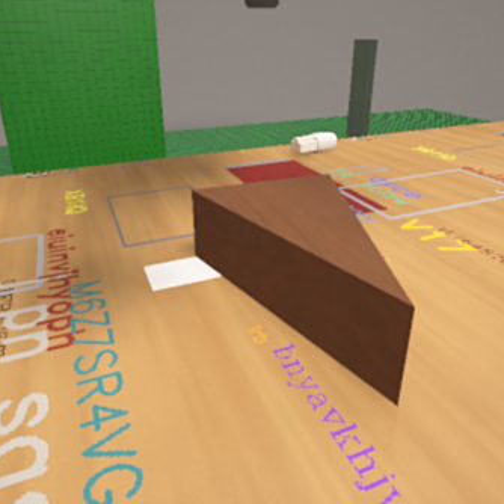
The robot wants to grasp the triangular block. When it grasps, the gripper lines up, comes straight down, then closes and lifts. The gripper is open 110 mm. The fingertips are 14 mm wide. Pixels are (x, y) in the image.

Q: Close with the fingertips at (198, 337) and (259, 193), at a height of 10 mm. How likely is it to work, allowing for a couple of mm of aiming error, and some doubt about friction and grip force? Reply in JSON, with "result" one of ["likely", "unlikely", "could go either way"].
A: {"result": "could go either way"}
